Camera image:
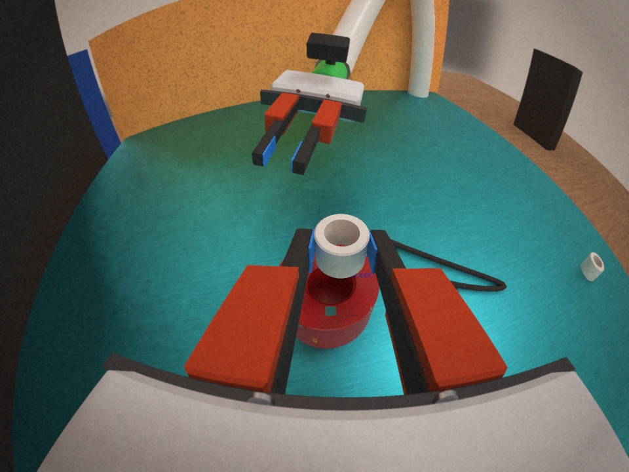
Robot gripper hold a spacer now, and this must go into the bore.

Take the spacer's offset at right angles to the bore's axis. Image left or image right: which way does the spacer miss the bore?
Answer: Image right
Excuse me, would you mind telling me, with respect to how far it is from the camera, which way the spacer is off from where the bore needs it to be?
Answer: Too far from the camera
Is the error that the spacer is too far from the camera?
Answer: Yes
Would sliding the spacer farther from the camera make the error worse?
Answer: Yes
